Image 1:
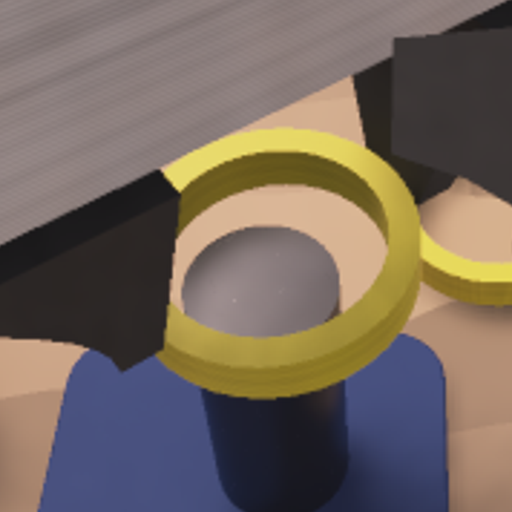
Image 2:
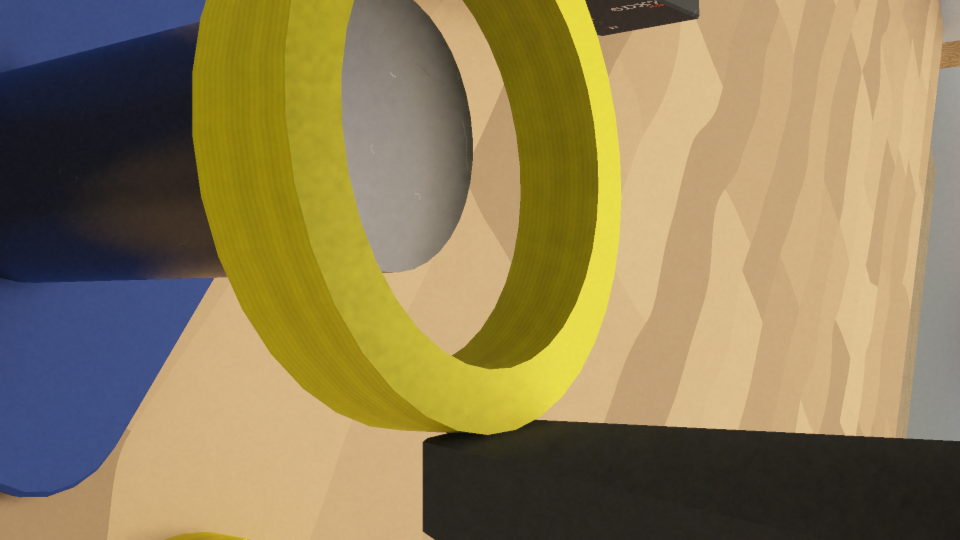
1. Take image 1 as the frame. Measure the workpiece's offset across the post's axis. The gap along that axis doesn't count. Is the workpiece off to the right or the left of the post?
It's off to the right.
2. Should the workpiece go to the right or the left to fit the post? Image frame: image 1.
It should go to the left.
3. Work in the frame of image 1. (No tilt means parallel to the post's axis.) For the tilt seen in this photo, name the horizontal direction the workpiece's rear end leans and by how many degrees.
Left, 2°
